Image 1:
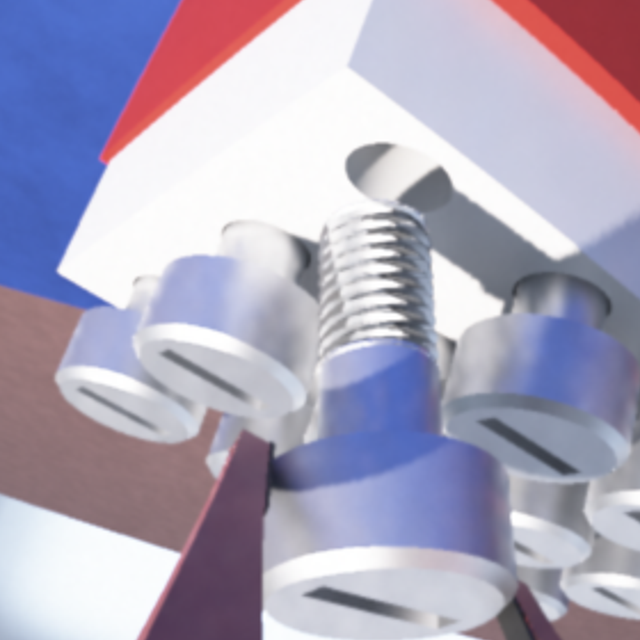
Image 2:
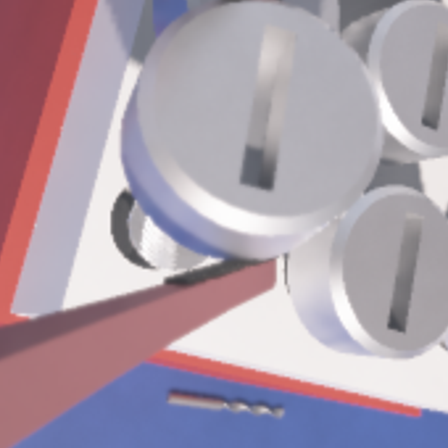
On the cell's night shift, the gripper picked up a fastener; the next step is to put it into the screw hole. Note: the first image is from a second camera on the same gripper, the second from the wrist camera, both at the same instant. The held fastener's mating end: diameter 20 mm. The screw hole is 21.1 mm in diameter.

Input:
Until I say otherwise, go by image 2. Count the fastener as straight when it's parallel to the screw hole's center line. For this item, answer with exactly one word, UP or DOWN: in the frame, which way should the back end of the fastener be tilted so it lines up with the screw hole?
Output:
DOWN
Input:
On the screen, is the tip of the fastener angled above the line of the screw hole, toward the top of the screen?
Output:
No
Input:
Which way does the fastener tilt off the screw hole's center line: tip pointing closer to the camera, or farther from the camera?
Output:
Farther
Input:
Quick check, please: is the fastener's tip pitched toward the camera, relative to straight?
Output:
No
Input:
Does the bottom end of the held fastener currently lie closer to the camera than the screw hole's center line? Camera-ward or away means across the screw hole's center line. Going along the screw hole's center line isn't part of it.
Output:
Yes
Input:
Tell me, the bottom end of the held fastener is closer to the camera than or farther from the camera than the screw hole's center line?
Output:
Closer
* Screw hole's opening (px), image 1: (398, 178)
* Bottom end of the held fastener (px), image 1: (374, 233)
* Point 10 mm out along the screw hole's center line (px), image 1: (385, 222)
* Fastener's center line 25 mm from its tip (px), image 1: (378, 352)
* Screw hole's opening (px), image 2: (154, 222)
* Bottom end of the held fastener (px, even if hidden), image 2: (173, 226)
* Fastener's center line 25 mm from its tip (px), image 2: (200, 192)
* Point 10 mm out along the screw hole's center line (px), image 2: (172, 220)
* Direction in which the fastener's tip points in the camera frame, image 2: [-0.30, 0.35, 0.89]
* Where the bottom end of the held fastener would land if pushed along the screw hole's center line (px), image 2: (146, 229)
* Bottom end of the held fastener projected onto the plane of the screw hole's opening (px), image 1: (394, 170)
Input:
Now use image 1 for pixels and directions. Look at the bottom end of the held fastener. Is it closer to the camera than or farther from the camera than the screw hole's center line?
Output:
Closer
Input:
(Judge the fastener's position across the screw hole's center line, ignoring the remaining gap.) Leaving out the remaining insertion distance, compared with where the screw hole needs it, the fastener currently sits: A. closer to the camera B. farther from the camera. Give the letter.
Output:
A
